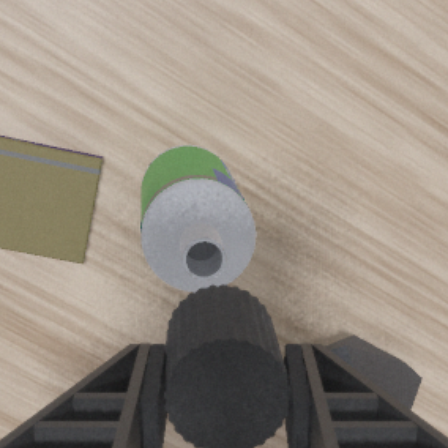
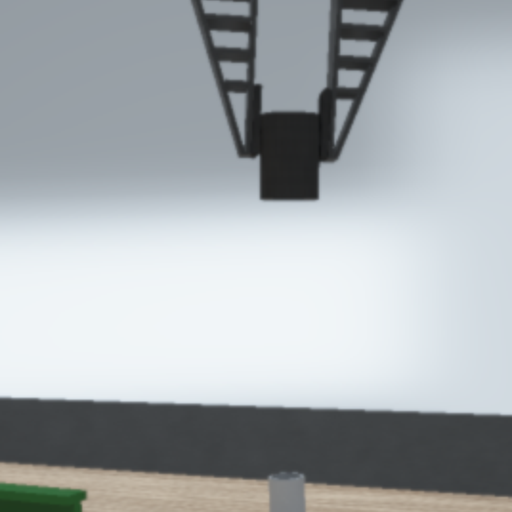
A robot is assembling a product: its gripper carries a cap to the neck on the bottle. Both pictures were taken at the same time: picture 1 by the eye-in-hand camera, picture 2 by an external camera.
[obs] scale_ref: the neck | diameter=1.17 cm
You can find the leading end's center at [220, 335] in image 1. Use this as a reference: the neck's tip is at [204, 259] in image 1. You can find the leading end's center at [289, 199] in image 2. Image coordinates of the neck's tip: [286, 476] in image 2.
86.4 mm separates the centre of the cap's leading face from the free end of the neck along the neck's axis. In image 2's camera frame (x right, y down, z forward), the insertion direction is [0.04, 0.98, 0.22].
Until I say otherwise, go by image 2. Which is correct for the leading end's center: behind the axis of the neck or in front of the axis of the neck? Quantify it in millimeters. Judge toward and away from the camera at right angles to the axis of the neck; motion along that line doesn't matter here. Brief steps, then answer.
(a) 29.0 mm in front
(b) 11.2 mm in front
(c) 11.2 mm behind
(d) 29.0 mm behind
Image 2: leading end at [289, 199], neck at [286, 476]
Image 1: leading end at [220, 335], neck at [204, 259]
Let g be the gap along the axis, d the offset away from image 2's camera, and s the offset to the right in image 2
s ≈ 4.1 mm
In image 2 it looks 82.4 mm out along the axis: 0.98 g + 0.2 d = 82.4
In image 1 it looks 12.8 mm out along the axis: 0.28 g + 0.91 d - 0.3 s = 12.8
Solving: g = 86.4 mm, d = -11.2 mm
Answer: b

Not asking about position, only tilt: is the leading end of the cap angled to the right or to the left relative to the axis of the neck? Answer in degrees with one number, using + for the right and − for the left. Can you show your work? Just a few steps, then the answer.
Leading end at [289, 199]
20 mm back along its center line: [289, 129]
If it were straight, that would be at [286, 129]
The difference has a component of 2.8 px to the right
At about 3.41 px/mm, that's 2.8 / 3.41 = 0.8 mm
Its tail end leans asin(0.8 / 20) = 2° that way, so its leading end points to the left
Answer: -2

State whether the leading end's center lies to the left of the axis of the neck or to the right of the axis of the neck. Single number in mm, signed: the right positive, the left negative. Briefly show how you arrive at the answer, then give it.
Leading end at [289, 199], neck at [286, 476]
Gap along the axis ≈ 86.4 mm
Pushed straight on, it lands at [299, 482]
Its miss has a component of 12.9 px to the right
Scale that way ≈ 3.15 px/mm
Offset = 12.9 / 3.15 = 4.1 mm
Answer: 4.1

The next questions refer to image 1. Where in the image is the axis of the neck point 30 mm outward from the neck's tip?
[213, 294]

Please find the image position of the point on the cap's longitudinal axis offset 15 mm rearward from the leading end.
[224, 371]

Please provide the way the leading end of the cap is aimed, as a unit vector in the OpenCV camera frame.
[-0.05, -0.32, 0.95]

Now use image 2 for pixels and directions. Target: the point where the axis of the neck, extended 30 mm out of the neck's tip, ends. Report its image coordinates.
[282, 384]

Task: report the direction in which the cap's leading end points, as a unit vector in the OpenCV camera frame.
[0.00, 0.98, 0.21]

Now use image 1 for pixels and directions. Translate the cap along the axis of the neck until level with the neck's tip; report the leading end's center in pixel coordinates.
[192, 217]
